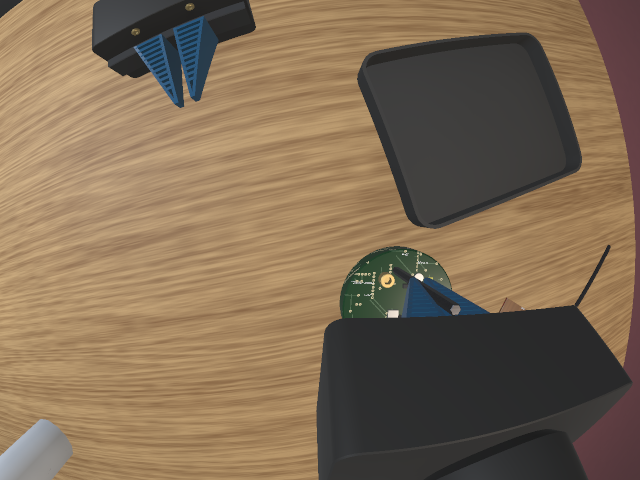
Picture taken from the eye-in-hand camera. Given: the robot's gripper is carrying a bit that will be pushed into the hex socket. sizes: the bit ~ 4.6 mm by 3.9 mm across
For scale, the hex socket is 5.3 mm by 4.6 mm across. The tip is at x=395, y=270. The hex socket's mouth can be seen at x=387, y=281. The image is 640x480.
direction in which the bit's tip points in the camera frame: [-0.05, -0.09, 0.99]
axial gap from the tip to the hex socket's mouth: 14 mm
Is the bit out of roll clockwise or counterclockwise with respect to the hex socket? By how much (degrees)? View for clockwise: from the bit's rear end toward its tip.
Hard to tell from this view: probably between 15 degrees clockwise and 19 degrees counterclockwise. A closer look or another angle would help.
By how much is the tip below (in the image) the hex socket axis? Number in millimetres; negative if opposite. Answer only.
-9
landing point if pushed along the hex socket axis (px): x=389, y=265
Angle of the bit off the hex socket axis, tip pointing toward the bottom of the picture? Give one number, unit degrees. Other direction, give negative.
0
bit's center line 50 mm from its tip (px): x=429, y=292
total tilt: 0 degrees
